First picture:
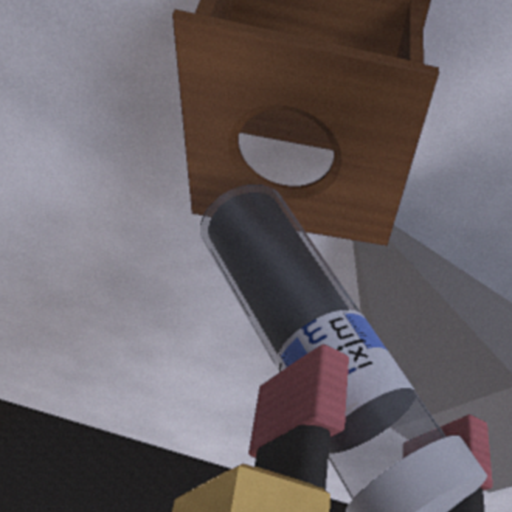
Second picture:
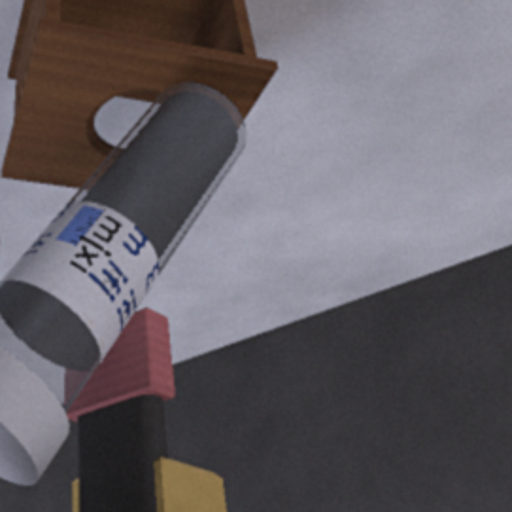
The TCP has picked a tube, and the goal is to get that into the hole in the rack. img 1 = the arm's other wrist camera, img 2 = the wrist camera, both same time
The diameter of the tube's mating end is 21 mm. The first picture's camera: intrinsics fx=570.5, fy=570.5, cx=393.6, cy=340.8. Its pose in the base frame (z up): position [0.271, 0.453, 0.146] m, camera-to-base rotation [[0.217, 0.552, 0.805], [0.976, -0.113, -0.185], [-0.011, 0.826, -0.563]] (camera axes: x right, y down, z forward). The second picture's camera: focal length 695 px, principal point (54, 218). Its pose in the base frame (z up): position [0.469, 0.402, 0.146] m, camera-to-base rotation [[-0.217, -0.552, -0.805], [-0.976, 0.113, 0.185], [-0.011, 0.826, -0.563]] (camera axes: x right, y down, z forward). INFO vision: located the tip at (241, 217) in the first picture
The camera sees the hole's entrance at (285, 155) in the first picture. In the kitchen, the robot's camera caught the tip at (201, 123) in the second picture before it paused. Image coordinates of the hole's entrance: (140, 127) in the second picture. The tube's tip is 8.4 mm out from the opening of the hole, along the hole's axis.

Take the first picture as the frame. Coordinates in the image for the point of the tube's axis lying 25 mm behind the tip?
(290, 294)
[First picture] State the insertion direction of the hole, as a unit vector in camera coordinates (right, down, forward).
[0.01, -0.83, 0.56]
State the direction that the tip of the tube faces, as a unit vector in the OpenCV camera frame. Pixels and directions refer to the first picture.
[-0.53, -0.75, 0.40]
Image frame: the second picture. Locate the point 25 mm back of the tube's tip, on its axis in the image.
(144, 197)
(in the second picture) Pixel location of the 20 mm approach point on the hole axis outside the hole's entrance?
(146, 198)
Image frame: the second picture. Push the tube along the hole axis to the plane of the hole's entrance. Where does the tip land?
(196, 94)
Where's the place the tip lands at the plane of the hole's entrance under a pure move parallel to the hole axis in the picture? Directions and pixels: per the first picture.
(247, 193)
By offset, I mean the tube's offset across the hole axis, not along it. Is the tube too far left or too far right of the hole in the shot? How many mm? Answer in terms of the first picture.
Left, 6.7 mm
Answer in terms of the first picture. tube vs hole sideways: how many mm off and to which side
6.7 mm, left
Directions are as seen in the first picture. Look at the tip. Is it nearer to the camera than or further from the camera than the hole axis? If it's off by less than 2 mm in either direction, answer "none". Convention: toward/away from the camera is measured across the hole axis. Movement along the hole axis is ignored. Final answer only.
Further
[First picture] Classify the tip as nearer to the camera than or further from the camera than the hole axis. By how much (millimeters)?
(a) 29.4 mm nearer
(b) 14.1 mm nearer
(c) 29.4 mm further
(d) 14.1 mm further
d
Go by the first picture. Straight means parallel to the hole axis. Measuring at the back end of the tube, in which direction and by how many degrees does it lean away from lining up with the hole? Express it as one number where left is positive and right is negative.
-32°
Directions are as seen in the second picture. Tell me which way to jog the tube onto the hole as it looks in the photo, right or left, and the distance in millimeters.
Left, 13.1 millimeters
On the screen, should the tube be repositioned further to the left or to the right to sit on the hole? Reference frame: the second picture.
It should be repositioned further to the left.
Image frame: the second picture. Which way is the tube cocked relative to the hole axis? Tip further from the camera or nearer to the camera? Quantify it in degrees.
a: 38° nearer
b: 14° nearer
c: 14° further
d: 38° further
c
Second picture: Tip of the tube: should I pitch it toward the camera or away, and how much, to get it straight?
Toward, 14°
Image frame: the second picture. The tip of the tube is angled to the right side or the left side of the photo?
It is angled to the right side.
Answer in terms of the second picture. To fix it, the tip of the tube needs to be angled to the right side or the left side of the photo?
It needs to be angled to the left side.
